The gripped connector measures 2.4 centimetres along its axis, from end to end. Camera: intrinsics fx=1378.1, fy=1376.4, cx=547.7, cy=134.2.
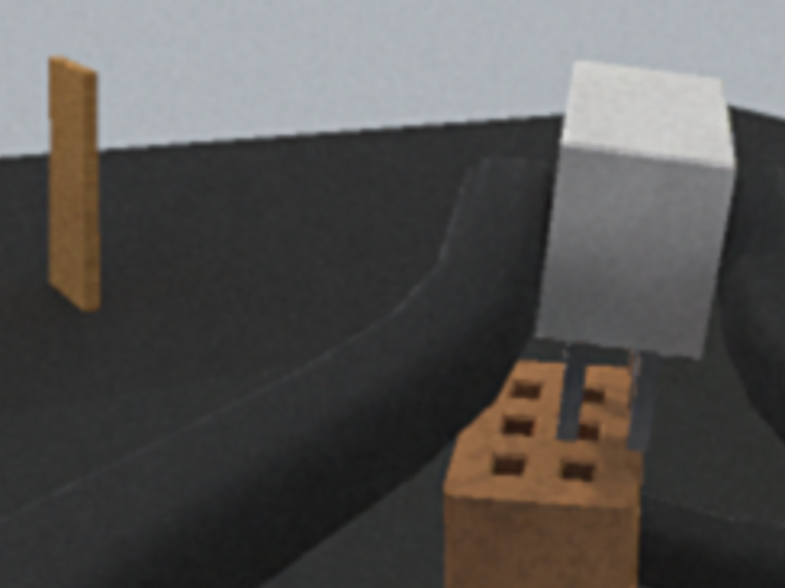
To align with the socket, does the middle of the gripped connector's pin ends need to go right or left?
left
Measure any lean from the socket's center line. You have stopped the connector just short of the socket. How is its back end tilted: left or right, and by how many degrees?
Right, 6.3°
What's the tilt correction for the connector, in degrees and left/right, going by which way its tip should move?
6.3° right
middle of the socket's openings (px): [551, 427]
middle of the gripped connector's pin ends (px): [603, 401]
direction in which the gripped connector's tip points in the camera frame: [-0.12, 0.92, 0.38]
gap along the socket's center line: 0.2 cm
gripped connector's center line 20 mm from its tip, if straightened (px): [610, 155]
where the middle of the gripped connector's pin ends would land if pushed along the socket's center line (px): [602, 428]
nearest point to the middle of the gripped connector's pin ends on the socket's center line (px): [551, 399]
